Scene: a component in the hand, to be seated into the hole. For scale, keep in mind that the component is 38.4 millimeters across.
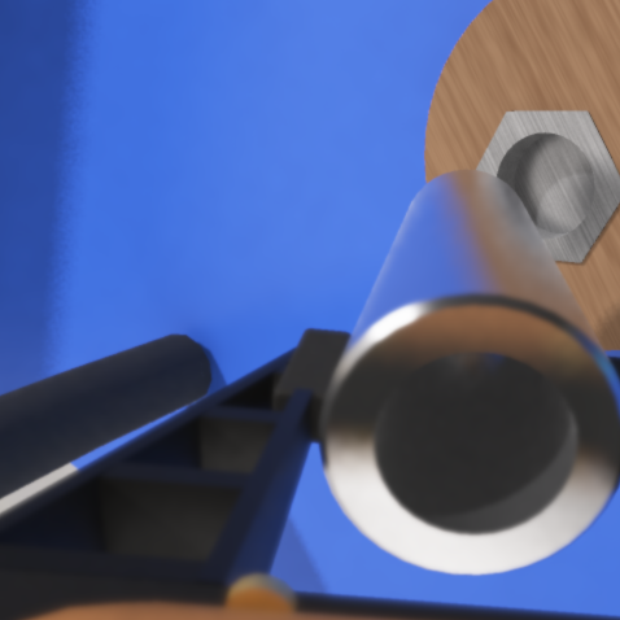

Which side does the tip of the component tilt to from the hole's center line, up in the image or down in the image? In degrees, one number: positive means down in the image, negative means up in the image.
-10

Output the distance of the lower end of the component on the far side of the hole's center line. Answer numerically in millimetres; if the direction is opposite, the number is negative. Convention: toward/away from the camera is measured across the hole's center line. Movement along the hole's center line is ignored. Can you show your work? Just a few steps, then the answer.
Tip at x=466, y=232, hole at x=543, y=186
Gap along the axis ≈ 51.0 mm
Pushed straight in, it lands at x=532, y=215
Its miss has a component of 16.8 px farther from the camera
Scale that way ≈ 2.52 px/mm
Offset = 16.8 / 2.52 = 6.7 mm
=> 6.7

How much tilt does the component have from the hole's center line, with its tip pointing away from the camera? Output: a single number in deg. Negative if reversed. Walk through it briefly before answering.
Tip at x=466, y=232
50 mm back along its center line: x=468, y=274
If it were straight, that would be at x=369, y=257
The difference has a component of 78.8 px closer to the camera
At about 3.48 px/mm, that's 78.8 / 3.48 = 22.6 mm
Its rear end leans asin(22.6 / 50) = 27° that way, so its tip points farther from the camera
=> 27

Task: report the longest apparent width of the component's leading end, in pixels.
125

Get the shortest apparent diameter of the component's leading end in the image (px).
122

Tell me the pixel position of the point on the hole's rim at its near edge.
x=593, y=175

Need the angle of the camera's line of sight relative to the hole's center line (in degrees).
22

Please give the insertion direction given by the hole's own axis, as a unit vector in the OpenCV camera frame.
[0.47, -0.17, 0.87]

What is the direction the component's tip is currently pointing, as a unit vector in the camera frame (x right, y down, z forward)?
[-0.02, -0.26, 0.97]

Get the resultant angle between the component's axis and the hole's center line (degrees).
29
